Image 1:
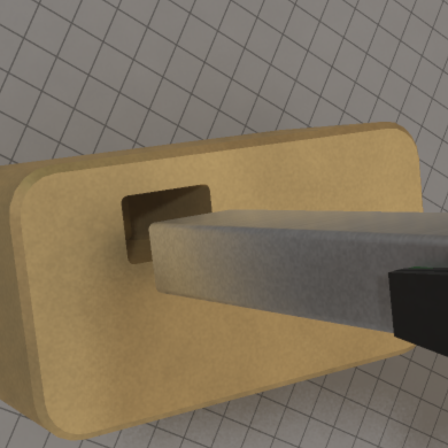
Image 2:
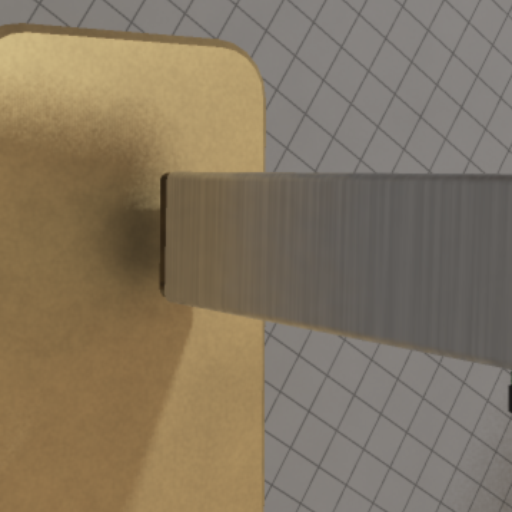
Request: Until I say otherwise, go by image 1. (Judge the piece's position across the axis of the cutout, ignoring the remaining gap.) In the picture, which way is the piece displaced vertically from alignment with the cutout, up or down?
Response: Down

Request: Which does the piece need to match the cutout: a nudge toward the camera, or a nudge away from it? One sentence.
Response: It needs a nudge toward the camera.

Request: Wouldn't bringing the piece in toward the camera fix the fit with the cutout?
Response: Yes

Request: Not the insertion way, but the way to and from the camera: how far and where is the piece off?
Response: 1.2 mm too far from the camera

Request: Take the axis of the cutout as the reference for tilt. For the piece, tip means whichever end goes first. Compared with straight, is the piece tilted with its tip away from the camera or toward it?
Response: It's tilted with its tip toward the camera.

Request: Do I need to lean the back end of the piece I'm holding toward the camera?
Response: Yes.

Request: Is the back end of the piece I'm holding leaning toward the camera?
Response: No.
